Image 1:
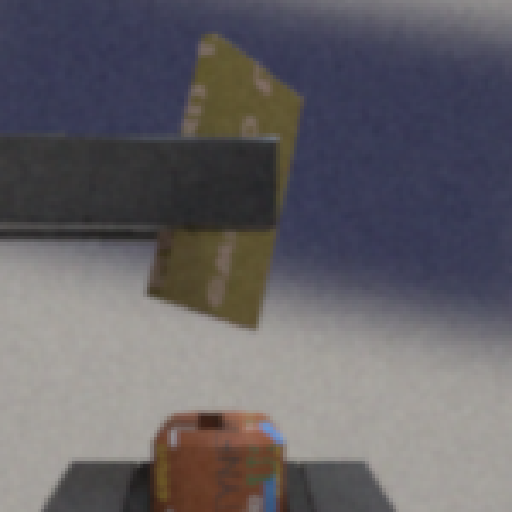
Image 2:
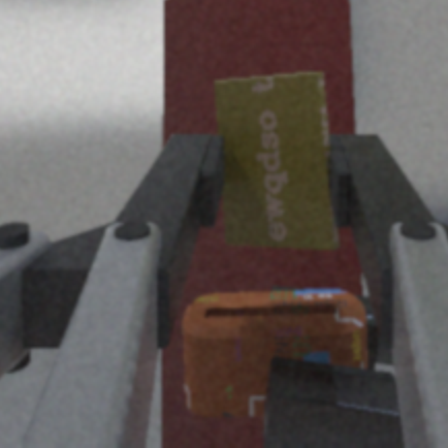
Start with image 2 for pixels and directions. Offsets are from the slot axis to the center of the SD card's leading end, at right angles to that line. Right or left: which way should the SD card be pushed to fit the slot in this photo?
It should be pushed to the left.

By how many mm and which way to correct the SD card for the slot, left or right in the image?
2.3 mm left

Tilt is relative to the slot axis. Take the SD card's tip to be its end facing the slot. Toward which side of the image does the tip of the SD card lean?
Right

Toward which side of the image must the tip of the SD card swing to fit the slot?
Left

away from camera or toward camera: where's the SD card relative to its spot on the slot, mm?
toward camera, 0.7 mm

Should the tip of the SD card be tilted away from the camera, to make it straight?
Yes

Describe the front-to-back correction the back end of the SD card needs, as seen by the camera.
Leaning toward the camera
